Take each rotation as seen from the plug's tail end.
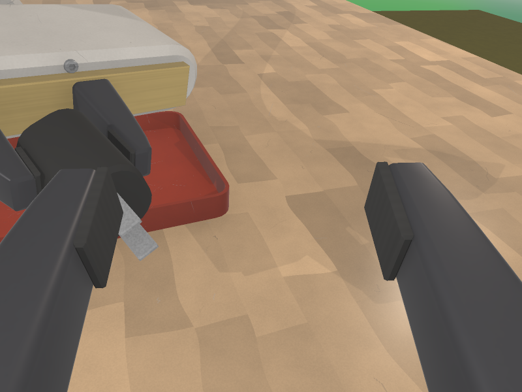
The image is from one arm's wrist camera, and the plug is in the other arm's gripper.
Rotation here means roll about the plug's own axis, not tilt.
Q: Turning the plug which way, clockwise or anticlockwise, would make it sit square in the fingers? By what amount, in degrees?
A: anticlockwise, 26 degrees
